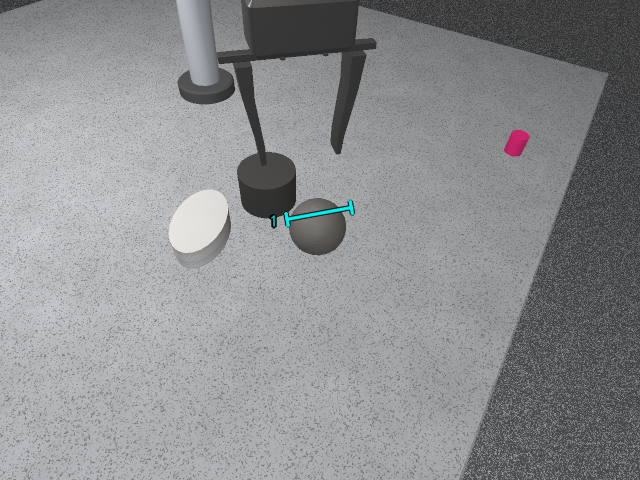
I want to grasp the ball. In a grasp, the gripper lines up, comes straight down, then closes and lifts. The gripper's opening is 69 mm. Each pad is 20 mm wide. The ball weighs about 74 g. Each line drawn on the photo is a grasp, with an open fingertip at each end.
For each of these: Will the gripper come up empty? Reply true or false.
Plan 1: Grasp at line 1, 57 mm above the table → true
